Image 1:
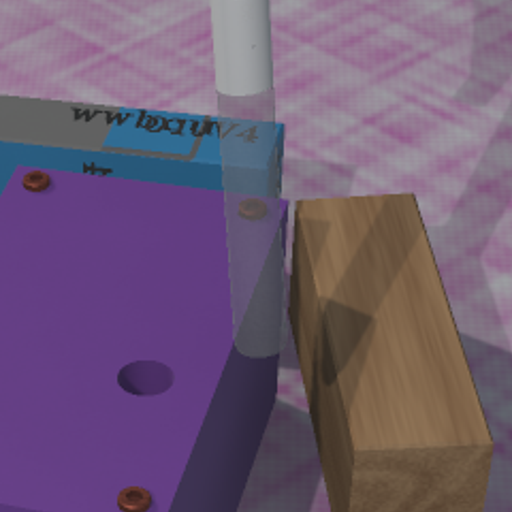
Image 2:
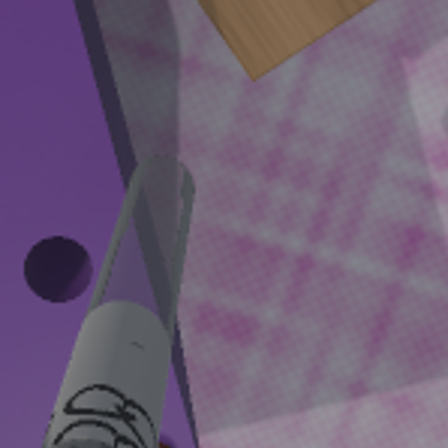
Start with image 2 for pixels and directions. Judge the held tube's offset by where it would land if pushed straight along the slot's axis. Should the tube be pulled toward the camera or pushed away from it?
pushed
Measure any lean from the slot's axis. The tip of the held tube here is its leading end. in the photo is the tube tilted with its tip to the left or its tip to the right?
right
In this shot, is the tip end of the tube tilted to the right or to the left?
It's tilted to the right.
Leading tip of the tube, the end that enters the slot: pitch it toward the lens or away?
Toward the lens
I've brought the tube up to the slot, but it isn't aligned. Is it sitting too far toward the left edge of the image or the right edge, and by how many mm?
The right edge, 15.0 mm
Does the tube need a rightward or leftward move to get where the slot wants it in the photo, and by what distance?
Leftward, 15.0 mm
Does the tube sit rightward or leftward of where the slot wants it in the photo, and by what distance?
Rightward, 15.0 mm
